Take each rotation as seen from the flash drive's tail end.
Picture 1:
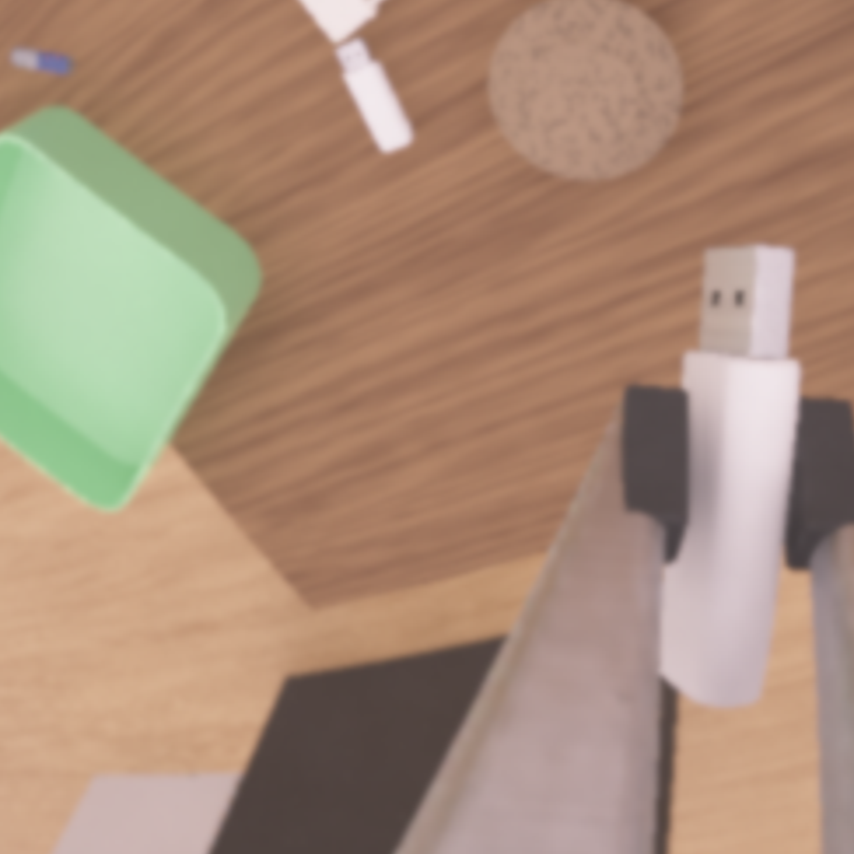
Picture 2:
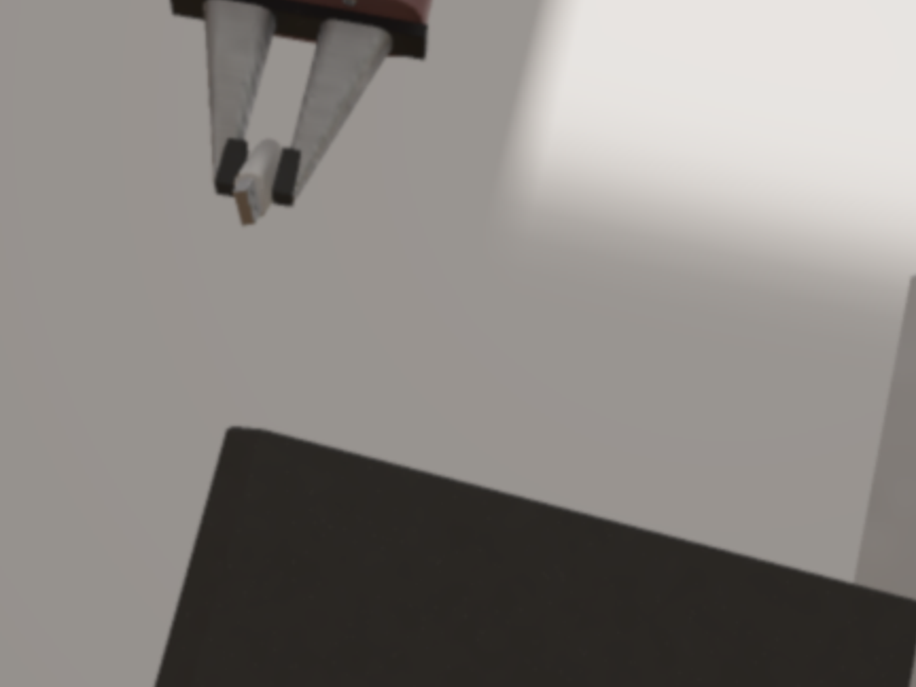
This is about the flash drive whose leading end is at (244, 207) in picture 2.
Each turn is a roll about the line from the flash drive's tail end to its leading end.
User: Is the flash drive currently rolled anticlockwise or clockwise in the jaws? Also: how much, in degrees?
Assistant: Clockwise, 20.9°
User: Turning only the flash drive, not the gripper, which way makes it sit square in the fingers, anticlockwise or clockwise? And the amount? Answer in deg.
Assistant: Anticlockwise, 20.9°
